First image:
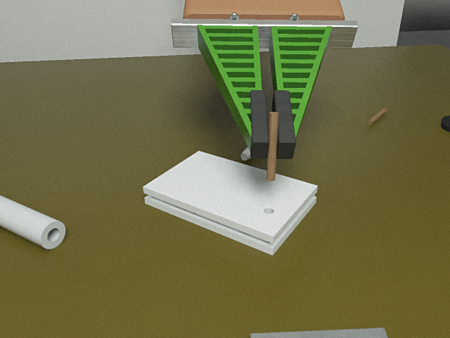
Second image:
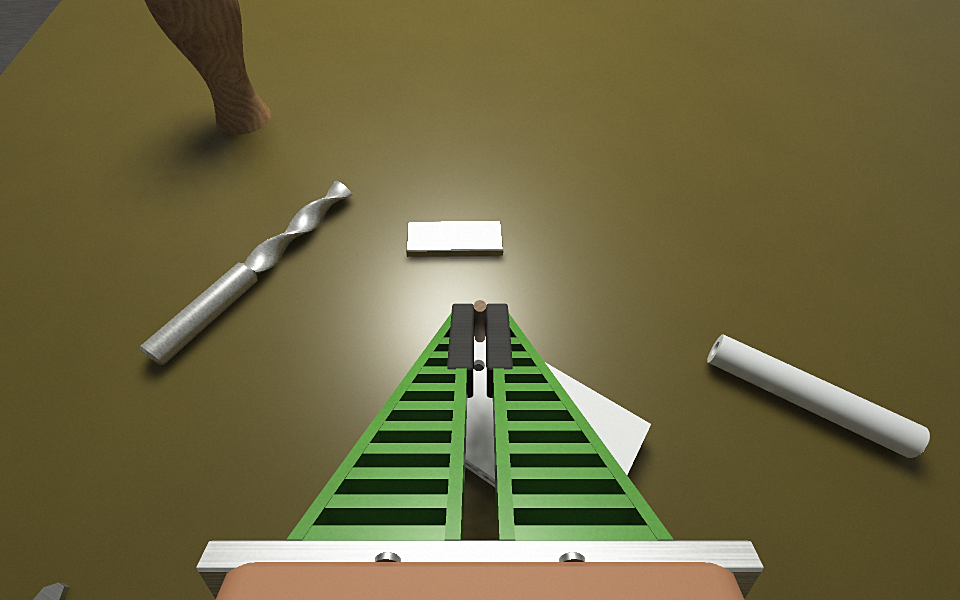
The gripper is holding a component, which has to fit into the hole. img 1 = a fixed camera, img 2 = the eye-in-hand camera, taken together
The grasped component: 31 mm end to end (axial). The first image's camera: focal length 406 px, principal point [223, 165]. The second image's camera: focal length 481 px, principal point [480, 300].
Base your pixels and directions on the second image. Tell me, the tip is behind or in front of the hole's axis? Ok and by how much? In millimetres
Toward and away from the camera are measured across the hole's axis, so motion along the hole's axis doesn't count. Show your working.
The second image: tip at [480, 337], hole at [478, 365]
The first image: tip at [270, 179], hole at [268, 210]
Let g be the gap along the axis, d the offset away from the second image's camera, and s the offset to the right in the second image
s ≈ -0.2 mm
In the second image it looks 10.4 mm out along the axis: 0.44 g + 0.9 d = 10.4
In the first image it looks 14.3 mm out along the axis: 0.82 g - 0.57 d - 0.03 s = 14.3
Solving: g = 19.0 mm, d = 2.3 mm
=> behind, 2.3 mm
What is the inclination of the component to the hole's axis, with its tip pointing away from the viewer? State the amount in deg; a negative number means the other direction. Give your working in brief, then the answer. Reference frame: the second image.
If it were straight, the component would be seen about 29° from end-on
It's seen about 19° from end-on
Its back end leans 29 - 19 = 10° toward the viewer, so its tip points away from the viewer
=> 10
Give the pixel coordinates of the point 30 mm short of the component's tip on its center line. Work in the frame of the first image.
[274, 115]
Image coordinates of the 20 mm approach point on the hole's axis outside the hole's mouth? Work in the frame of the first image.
[270, 175]
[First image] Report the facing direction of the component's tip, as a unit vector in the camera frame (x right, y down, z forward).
[-0.01, 0.95, 0.32]
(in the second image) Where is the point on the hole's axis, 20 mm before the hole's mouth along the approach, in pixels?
[480, 341]
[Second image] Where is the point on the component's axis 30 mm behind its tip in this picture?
[480, 307]
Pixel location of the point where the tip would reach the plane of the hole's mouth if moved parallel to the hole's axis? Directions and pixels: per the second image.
[478, 360]
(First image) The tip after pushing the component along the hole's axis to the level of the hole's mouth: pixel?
[269, 213]
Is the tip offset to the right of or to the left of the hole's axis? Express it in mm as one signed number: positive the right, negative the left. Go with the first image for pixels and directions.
0.3
